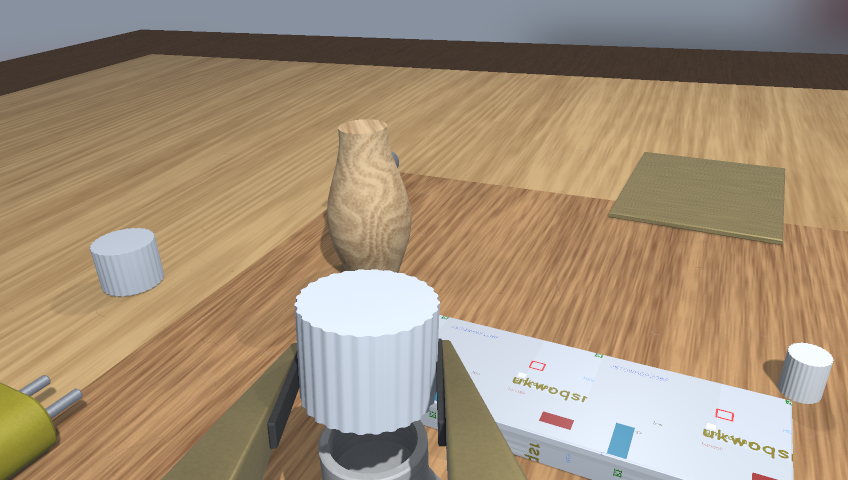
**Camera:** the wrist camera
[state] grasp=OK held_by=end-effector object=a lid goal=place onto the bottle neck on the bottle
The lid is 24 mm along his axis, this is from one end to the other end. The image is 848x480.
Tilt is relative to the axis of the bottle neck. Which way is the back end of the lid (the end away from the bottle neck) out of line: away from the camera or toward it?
Away from the camera

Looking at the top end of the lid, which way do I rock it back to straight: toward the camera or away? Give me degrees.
Toward the camera, 4°

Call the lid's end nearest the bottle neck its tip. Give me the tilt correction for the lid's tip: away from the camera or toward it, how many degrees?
Away from the camera, 4°

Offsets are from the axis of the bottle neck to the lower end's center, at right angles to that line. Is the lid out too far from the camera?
No

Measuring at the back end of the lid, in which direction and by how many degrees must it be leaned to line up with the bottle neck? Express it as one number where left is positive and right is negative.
+4°
